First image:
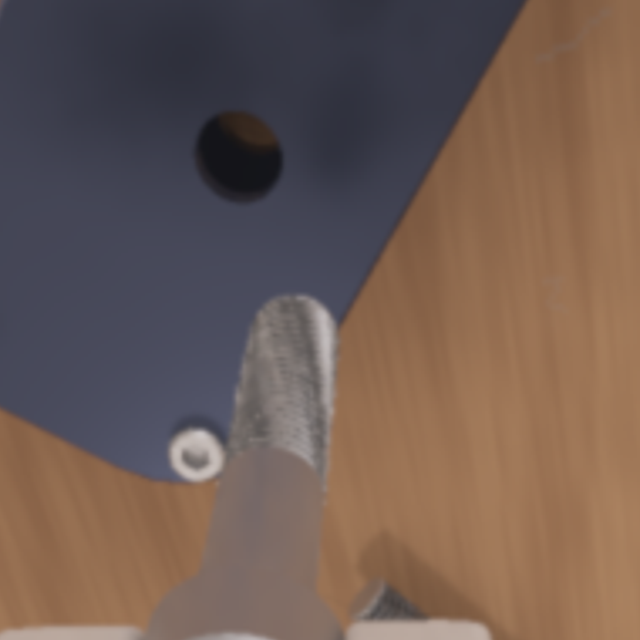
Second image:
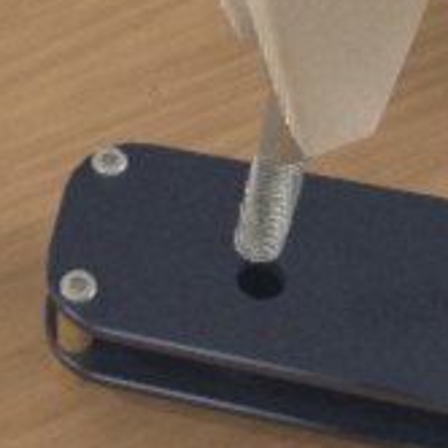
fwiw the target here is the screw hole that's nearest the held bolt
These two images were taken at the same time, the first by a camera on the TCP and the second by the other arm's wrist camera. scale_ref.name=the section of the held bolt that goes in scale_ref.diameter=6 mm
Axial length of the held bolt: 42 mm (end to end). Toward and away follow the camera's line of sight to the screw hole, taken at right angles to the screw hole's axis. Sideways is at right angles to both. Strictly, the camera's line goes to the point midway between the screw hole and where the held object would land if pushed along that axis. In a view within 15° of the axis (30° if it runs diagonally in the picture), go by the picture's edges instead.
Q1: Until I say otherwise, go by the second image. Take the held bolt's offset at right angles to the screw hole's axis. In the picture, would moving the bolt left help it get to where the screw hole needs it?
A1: No

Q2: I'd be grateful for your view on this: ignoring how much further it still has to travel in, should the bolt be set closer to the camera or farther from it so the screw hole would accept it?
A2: farther
